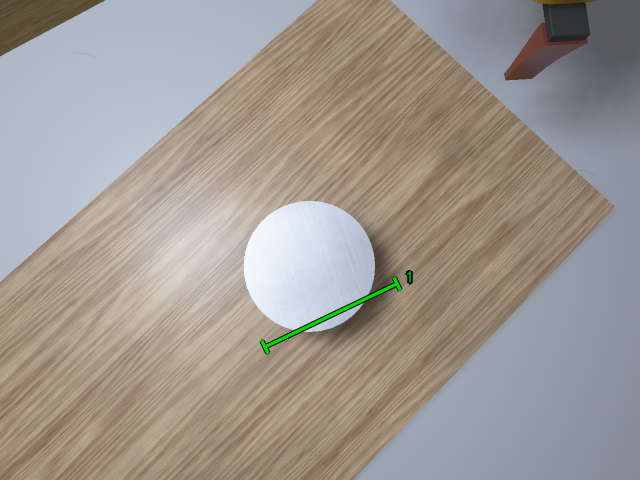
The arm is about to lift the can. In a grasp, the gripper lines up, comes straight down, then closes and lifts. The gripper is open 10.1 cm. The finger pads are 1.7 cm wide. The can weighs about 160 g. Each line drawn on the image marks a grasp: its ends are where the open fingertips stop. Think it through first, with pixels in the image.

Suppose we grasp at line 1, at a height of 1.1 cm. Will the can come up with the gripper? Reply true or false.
Open fingertips: (264, 346) and (397, 283)
Way in: clear.
The fingers overlap it by 2.4 cm from their tips.
They meet a corner or a slope.
That's too steep for friction to hold.
Answer: false
